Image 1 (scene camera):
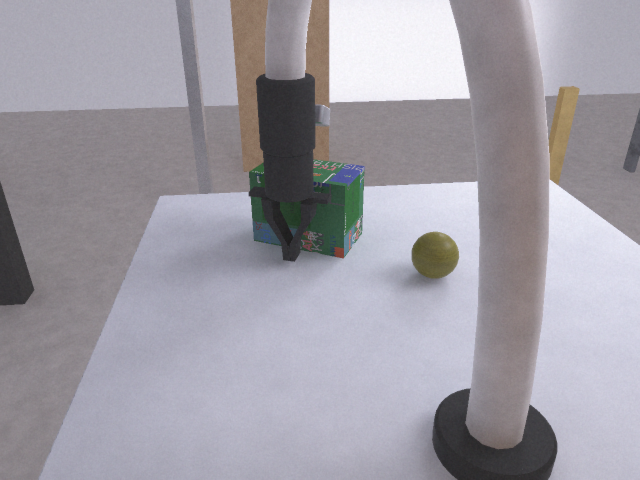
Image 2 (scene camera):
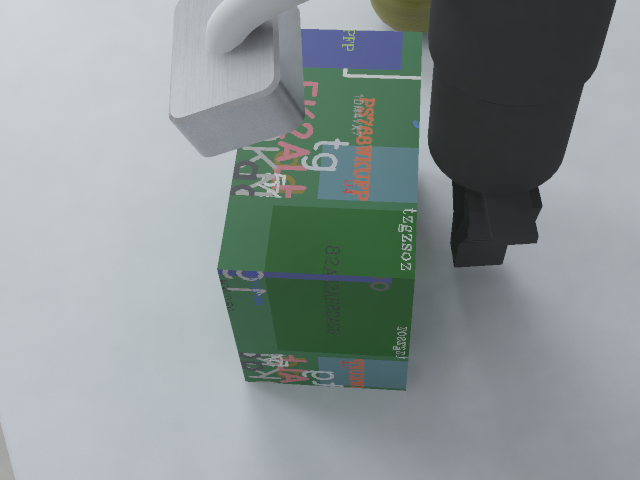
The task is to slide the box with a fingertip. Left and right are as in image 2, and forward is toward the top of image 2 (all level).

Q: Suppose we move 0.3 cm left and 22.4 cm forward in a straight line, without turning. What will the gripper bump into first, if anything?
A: The box
